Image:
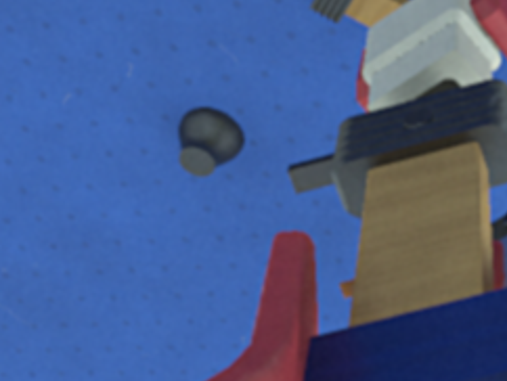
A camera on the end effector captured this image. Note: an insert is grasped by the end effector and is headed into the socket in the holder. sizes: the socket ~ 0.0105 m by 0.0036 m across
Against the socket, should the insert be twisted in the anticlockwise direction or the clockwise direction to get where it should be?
anticlockwise
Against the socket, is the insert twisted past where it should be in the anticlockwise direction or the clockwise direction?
clockwise
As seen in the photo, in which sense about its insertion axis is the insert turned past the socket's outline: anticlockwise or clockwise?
clockwise
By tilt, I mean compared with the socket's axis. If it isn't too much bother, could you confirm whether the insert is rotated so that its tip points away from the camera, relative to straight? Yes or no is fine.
Yes
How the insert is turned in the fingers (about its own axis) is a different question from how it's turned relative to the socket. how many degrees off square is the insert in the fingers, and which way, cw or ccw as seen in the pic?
17° ccw
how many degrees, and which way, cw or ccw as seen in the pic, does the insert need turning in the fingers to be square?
17° cw
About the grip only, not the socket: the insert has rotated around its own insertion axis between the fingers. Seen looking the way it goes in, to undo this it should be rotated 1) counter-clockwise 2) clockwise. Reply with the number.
2
